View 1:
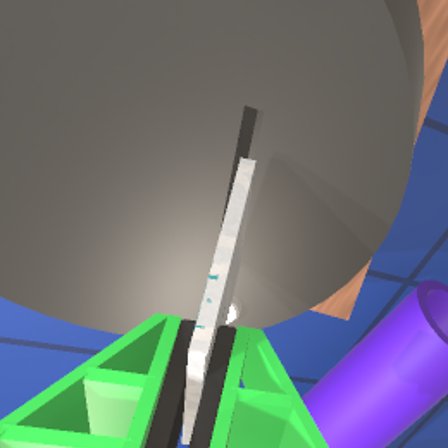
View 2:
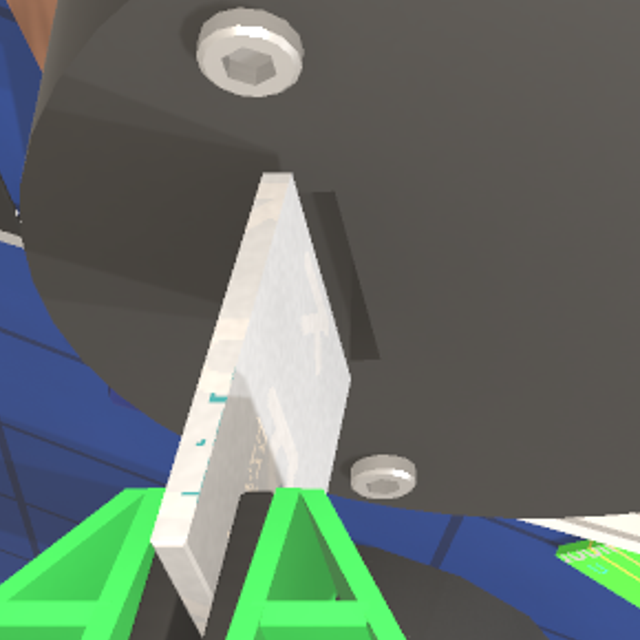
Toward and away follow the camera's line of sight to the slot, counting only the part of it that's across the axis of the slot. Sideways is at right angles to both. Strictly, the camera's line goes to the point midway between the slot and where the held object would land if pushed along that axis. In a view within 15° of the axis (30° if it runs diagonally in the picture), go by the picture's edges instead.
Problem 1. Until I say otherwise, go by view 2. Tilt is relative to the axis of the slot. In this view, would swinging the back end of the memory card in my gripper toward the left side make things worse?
Yes
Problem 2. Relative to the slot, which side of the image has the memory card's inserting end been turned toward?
Right
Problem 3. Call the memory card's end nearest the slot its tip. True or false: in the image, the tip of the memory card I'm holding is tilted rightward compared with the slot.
True
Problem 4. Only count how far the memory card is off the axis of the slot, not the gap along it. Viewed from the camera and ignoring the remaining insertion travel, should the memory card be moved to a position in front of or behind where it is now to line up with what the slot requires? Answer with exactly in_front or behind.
behind
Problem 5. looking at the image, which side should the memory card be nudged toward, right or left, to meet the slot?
right
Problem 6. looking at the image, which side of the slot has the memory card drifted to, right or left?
left
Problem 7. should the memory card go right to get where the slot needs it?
yes
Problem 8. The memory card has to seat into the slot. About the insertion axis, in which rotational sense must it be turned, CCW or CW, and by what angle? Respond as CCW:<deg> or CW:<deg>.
CW:2
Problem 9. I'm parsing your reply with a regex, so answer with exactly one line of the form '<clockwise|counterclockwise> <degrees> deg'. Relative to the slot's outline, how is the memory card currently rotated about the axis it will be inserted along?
counterclockwise 2 deg
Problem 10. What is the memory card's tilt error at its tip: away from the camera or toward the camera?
The tip is off by 7° away from the camera.
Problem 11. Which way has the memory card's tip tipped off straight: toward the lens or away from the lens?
Away from the lens, by 7°.
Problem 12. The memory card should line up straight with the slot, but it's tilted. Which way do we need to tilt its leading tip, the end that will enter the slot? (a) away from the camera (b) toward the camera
b
